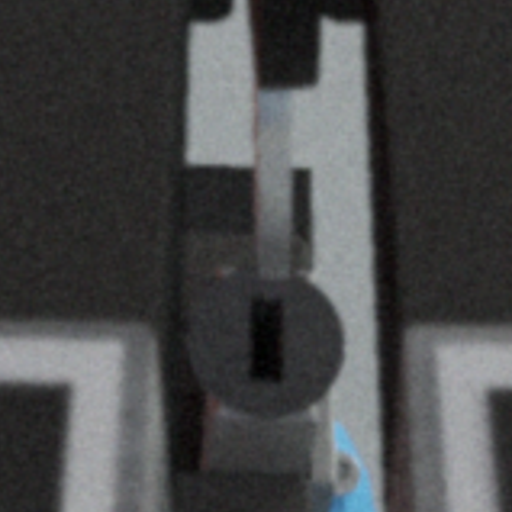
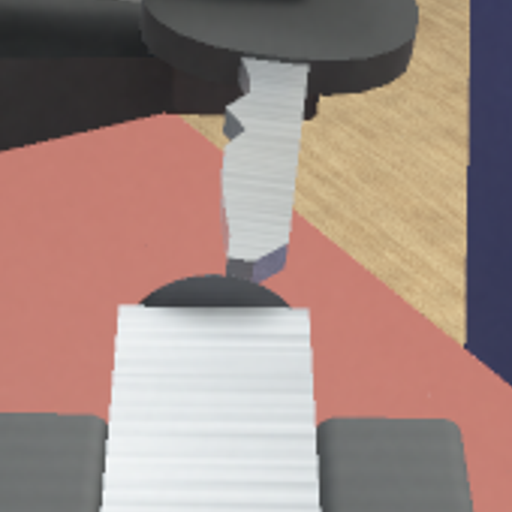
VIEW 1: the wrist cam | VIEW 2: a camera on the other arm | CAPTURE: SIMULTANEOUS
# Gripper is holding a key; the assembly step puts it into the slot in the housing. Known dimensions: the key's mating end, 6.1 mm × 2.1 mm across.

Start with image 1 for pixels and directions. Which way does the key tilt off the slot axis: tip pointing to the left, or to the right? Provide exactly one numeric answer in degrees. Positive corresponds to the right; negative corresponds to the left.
4

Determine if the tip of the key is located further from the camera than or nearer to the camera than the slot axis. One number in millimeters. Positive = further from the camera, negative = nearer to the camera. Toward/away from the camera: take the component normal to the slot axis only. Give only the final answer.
1.7

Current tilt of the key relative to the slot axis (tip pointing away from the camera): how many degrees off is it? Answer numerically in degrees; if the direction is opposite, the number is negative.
-4

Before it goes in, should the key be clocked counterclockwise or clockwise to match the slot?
clockwise

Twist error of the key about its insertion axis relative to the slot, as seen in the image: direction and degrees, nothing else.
counterclockwise 5°

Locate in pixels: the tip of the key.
(273, 268)

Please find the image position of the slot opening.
(266, 340)

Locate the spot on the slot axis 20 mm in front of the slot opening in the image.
(282, 216)

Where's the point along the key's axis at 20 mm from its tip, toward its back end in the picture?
(272, 106)

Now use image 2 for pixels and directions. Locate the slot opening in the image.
(213, 352)

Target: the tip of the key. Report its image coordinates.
(239, 272)

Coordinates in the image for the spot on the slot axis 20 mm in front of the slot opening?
(215, 183)

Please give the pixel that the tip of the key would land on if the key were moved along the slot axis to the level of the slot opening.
(239, 351)

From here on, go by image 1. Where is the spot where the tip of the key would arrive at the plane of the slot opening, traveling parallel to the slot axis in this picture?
(267, 318)

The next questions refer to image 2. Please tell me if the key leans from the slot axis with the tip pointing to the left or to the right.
left
